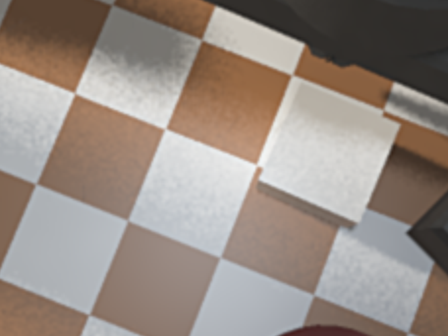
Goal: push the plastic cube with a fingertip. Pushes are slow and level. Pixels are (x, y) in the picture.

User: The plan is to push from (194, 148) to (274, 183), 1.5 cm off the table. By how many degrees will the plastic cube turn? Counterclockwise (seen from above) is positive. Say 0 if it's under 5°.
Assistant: 24
